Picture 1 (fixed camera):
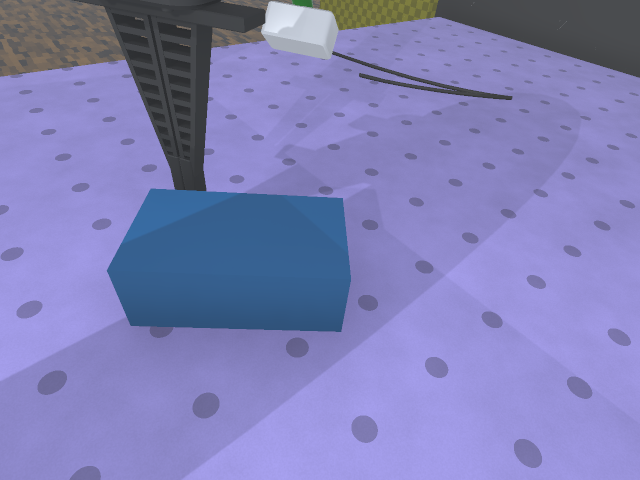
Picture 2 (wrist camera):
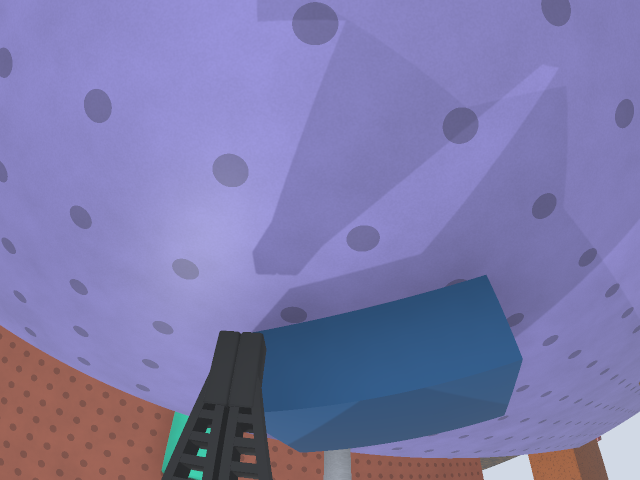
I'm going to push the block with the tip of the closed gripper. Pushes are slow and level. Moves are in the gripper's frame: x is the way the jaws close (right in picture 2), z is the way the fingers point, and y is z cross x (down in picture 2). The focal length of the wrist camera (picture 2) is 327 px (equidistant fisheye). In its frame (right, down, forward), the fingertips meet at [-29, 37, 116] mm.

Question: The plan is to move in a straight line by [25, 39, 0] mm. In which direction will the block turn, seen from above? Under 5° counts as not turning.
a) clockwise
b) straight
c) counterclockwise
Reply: c
